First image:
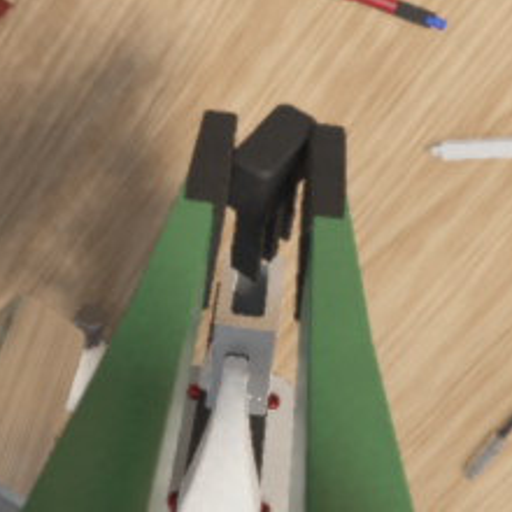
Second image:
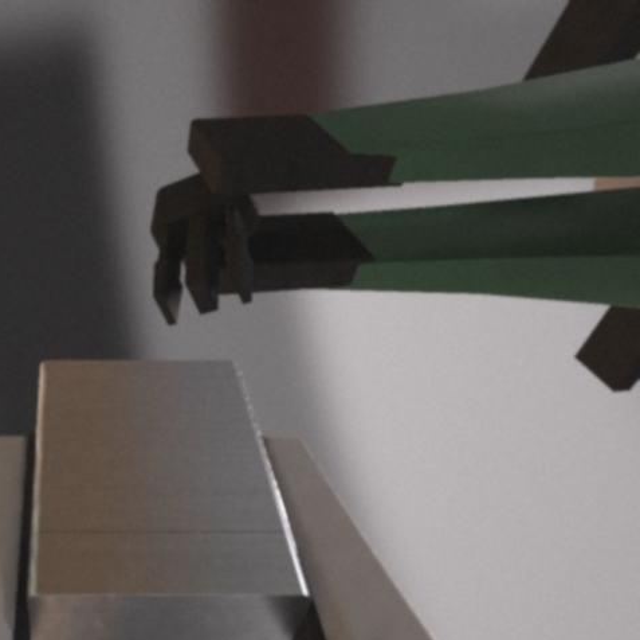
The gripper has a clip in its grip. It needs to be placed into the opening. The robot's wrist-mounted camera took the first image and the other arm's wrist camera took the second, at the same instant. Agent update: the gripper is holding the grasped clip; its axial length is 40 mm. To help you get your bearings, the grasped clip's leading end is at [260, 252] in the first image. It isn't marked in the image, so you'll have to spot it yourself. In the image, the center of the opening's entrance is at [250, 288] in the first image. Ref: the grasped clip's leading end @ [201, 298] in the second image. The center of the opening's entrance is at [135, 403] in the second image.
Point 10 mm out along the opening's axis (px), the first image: [254, 259]
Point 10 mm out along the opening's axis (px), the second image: [130, 353]
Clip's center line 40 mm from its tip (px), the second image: [205, 191]
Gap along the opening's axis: 25.5 mm
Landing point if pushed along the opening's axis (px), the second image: [233, 410]
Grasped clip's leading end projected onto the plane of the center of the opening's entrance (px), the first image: [251, 330]
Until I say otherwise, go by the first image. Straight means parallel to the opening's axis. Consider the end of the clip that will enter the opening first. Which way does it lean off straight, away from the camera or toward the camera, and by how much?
Away from the camera, 11°
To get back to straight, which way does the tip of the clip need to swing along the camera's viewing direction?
Toward the camera
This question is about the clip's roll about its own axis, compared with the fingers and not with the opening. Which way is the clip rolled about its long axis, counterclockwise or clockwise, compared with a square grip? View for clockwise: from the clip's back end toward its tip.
Clockwise
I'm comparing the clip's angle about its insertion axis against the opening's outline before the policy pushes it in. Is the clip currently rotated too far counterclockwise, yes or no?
No.
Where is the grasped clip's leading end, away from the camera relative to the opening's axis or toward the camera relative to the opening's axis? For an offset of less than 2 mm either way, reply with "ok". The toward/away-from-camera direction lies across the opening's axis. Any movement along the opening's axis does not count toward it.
Toward
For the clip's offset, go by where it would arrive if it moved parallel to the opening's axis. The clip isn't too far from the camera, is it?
No, it isn't.
